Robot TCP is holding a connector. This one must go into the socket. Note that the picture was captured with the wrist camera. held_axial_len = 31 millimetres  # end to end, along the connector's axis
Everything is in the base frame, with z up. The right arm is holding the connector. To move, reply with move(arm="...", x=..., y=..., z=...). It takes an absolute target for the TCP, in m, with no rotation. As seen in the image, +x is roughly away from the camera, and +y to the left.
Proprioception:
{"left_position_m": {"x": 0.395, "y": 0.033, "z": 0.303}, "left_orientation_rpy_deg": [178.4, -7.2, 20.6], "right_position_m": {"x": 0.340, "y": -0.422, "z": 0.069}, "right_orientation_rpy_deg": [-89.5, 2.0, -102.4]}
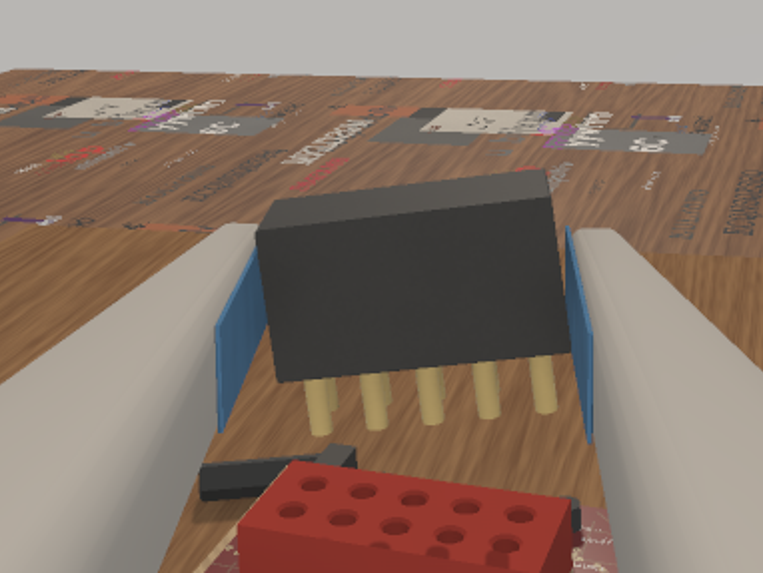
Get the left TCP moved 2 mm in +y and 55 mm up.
move(arm="left", x=0.395, y=0.035, z=0.358)

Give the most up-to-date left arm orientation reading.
[178.4, -7.2, 20.6]

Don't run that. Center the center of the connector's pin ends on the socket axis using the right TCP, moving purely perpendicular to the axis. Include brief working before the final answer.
Now at {"x": 0.340, "y": -0.422, "z": 0.069}
Move by {"x": -0.002, "y": 0.005, "z": 0.000}
x: 0.340 - 0.002 = 0.338
y: -0.422 + 0.005 = -0.417
z: 0.069 + 0.000 = 0.069
Final answer: move(arm="right", x=0.338, y=-0.417, z=0.069)
